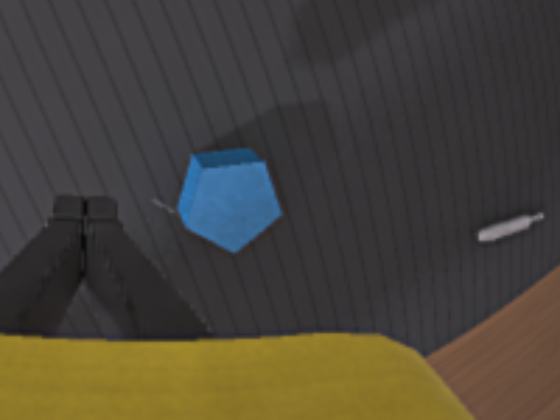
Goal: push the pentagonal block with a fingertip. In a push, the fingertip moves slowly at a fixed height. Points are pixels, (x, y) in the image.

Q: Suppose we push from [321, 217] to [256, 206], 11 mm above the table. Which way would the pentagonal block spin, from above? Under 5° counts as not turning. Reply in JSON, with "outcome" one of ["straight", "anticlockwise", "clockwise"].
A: {"outcome": "straight"}
